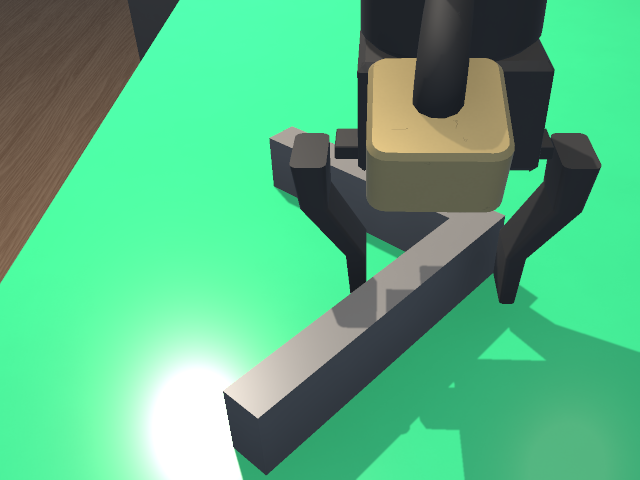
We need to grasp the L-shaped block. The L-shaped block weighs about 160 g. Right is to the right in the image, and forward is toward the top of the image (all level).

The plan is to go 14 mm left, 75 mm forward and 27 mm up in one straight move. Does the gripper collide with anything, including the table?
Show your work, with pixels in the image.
Path of the gripper's tip: (430, 285) to (388, 158)
Height above the table: 11 mm to 37 mm
After 9 mm, a finger hits the L-shaped block at (488, 257).
Answer: Yes
